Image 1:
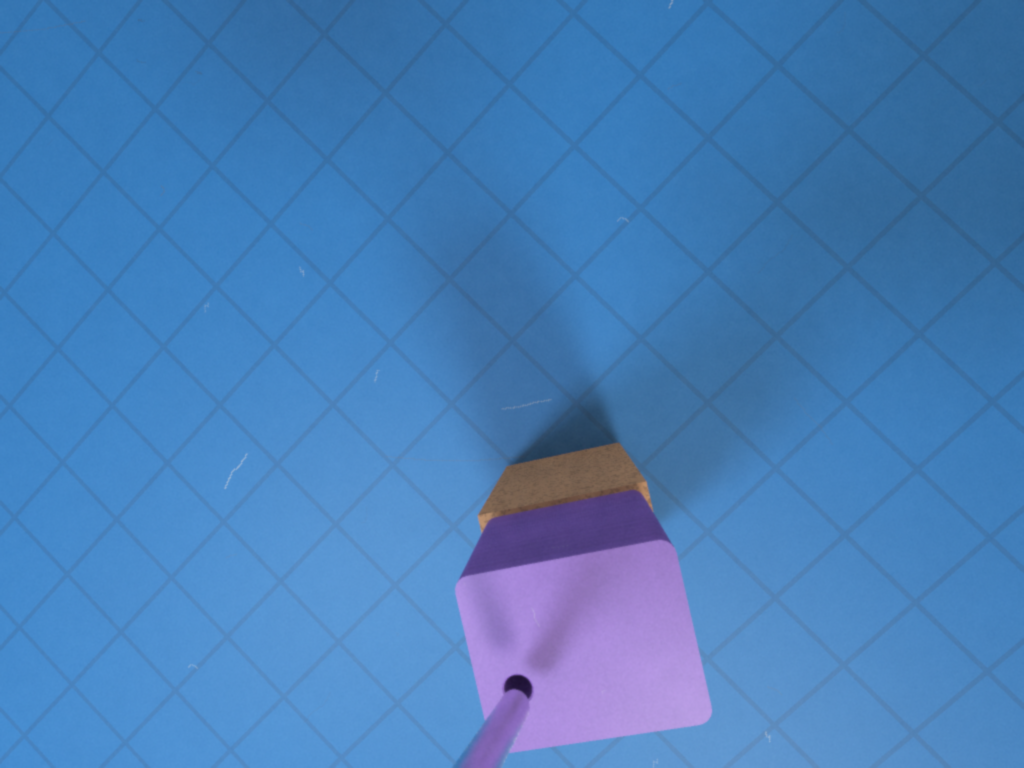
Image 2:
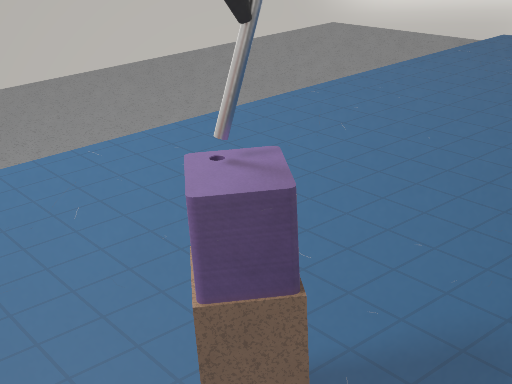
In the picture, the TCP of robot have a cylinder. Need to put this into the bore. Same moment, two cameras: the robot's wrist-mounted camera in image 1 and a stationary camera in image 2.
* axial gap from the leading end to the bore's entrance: 9.0 mm
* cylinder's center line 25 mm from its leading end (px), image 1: [484, 757]
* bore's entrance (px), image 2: [217, 157]

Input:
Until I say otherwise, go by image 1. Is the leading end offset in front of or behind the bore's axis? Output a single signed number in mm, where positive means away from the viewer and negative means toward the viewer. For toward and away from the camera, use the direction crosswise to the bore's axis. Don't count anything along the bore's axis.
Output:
-2.1

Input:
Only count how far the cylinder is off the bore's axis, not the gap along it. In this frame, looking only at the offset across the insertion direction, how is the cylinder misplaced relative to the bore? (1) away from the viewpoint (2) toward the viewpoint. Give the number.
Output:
2
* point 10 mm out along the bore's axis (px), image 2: [215, 135]
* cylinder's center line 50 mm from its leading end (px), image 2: [250, 18]
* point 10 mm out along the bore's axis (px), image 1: [513, 719]
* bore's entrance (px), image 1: [518, 689]

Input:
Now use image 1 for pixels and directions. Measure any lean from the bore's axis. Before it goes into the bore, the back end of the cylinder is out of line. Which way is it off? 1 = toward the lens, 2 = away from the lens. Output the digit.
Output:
1
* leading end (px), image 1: [514, 706]
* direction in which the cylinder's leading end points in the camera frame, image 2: [-0.25, 0.92, 0.31]
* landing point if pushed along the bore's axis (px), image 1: [518, 680]
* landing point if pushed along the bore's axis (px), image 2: [222, 158]

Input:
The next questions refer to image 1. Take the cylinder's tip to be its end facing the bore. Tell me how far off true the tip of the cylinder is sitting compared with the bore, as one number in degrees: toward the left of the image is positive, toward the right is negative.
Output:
-8°

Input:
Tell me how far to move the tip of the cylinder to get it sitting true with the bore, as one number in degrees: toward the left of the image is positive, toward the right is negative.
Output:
8°
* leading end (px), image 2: [221, 137]
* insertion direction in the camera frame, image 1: [0.10, -0.03, 0.99]
